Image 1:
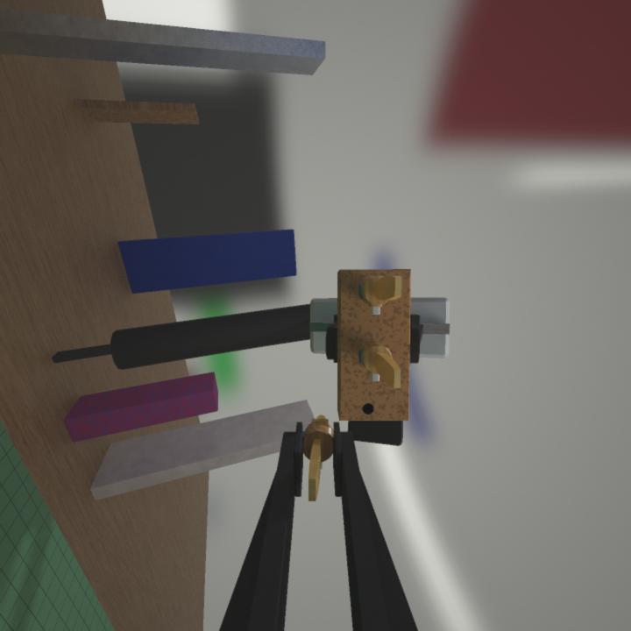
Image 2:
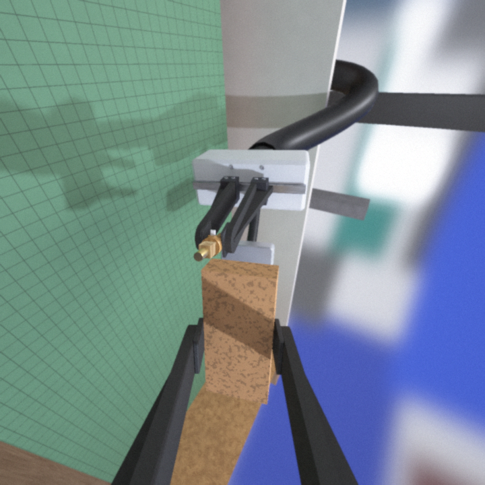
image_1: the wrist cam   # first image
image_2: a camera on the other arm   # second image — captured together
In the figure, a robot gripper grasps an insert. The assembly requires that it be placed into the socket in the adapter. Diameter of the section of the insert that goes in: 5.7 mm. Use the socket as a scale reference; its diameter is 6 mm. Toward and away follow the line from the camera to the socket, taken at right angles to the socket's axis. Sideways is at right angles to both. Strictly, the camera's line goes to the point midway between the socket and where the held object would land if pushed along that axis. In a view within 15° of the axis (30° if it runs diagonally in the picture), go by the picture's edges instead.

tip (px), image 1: [321, 420]
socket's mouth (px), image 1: [368, 408]
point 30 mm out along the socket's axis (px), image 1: [380, 434]
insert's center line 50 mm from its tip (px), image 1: [315, 464]
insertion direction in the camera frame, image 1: [0.01, -0.05, 1.00]
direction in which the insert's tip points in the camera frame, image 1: [0.06, 0.05, 1.00]
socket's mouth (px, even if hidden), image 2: [238, 271]
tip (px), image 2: [198, 256]
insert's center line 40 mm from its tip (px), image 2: [216, 242]
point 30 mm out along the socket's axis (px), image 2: [248, 252]
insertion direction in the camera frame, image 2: [-0.21, 0.31, -0.93]
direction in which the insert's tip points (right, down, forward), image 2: [-0.16, 0.22, -0.96]
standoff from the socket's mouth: 3 mm
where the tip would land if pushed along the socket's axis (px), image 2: [196, 258]
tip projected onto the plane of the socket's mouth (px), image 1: [321, 418]

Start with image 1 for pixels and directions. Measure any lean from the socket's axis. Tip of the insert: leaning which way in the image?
Right

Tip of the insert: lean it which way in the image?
Left

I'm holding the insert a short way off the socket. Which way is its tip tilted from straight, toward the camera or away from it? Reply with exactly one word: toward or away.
away

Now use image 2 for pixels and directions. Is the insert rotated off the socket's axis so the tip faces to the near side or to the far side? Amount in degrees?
near side, 6°

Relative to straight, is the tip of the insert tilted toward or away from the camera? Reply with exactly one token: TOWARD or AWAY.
TOWARD

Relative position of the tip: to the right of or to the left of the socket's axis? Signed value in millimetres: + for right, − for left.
-23

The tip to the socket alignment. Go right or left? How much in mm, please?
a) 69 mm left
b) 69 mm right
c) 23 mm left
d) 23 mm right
d
